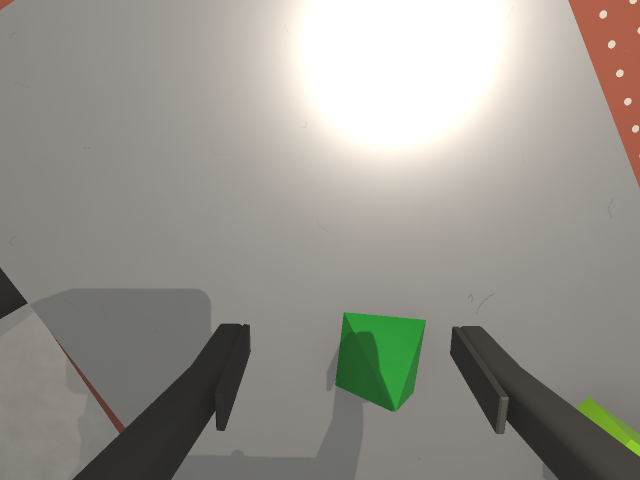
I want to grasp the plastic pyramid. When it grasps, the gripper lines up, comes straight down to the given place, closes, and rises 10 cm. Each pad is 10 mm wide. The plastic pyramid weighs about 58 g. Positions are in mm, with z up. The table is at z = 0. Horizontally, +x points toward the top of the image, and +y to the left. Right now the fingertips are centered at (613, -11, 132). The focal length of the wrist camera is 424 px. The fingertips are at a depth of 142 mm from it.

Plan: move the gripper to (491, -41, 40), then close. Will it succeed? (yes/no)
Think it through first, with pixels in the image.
Open fingertips: (331, 449) and (440, 450)
Their height above the table: 40 mm
Way in: clear.
Between the pads: nothing. They close 27 mm to the side of it.
Answer: no
